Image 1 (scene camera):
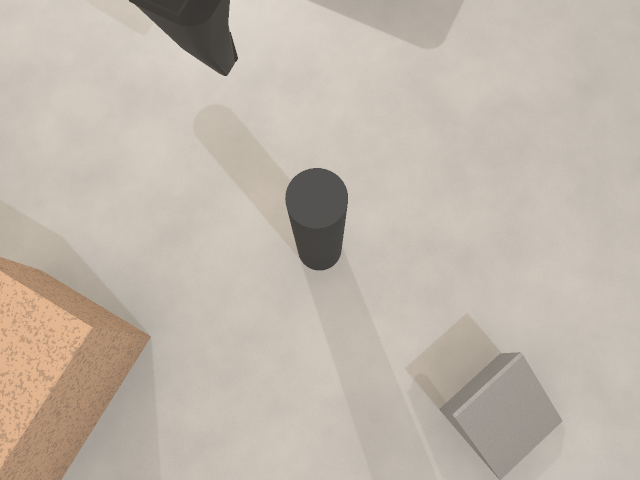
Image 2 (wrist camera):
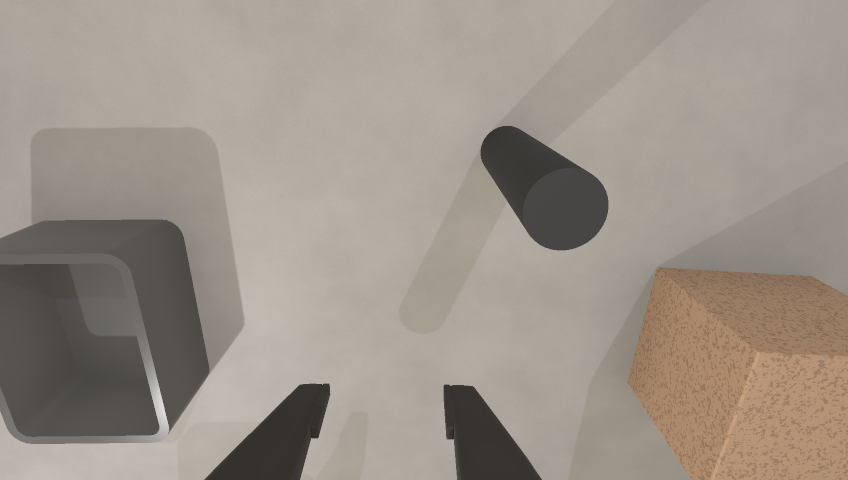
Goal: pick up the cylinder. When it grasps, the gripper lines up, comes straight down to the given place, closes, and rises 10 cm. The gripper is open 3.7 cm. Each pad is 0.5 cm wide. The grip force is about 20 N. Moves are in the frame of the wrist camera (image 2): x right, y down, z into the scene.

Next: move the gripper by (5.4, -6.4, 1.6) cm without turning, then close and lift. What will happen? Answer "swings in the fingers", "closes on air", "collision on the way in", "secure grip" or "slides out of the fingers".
secure grip

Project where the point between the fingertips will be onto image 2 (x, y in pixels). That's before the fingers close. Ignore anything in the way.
(540, 197)

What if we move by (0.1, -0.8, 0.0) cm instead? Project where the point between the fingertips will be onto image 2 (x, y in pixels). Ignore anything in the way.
(390, 365)

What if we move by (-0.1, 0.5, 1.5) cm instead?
(386, 390)

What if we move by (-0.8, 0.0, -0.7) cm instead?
(359, 395)

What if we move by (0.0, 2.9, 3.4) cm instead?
(393, 435)

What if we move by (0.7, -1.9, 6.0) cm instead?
(411, 304)

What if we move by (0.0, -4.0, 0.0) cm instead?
(386, 267)

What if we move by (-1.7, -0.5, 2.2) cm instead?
(346, 356)

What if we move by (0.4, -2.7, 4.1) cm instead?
(404, 292)
